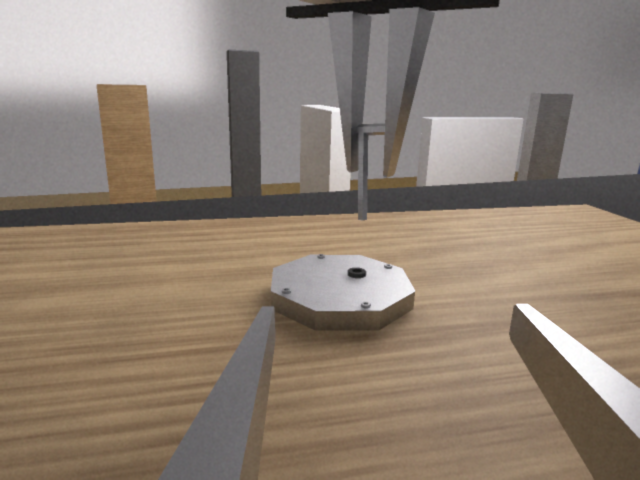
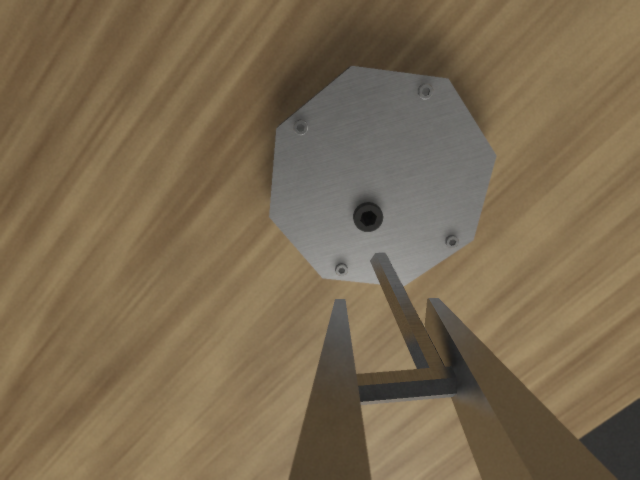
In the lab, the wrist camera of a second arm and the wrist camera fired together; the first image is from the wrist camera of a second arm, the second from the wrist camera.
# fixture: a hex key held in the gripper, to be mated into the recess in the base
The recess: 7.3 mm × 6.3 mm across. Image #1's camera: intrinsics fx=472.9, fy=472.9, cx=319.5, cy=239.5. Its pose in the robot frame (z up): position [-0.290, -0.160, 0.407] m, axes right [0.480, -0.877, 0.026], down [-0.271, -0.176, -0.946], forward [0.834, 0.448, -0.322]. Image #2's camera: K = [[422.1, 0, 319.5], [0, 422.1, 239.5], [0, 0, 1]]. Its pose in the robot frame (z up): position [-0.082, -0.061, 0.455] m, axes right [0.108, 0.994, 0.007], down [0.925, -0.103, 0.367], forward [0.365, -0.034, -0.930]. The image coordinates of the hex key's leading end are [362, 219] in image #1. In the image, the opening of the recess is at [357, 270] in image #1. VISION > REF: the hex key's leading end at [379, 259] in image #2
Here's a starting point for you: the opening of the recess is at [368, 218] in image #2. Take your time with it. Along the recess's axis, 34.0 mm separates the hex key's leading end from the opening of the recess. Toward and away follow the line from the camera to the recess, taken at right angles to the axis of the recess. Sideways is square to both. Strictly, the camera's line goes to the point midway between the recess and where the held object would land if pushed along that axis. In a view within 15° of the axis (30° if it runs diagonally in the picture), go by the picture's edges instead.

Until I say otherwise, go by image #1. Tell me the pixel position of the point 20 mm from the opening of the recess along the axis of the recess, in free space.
[358, 241]
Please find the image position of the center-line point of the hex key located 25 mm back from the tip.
[362, 180]
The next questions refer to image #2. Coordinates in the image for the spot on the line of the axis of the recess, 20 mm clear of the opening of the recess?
[374, 235]
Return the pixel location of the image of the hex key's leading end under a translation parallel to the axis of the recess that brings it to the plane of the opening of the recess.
[368, 226]
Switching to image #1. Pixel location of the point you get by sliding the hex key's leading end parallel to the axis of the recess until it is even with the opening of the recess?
[359, 269]
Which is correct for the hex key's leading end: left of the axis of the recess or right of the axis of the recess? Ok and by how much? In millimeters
2 mm right
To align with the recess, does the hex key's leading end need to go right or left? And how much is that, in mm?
2 mm left
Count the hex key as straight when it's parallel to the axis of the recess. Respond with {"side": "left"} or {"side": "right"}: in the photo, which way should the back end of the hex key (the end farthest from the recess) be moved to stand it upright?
{"side": "right"}
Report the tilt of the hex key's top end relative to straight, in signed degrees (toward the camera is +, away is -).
-8°
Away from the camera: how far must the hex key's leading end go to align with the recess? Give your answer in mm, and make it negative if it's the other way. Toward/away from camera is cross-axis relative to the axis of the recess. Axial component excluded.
-3
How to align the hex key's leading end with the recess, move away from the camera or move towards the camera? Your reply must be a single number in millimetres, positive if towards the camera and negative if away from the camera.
3
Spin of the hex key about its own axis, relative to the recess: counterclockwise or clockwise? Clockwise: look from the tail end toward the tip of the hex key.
clockwise
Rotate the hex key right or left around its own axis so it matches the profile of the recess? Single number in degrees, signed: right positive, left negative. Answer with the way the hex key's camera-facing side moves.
15
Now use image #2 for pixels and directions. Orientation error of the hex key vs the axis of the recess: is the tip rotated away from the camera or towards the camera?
towards
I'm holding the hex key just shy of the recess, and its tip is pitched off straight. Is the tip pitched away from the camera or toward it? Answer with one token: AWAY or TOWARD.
TOWARD
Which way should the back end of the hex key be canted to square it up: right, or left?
It should be canted left.
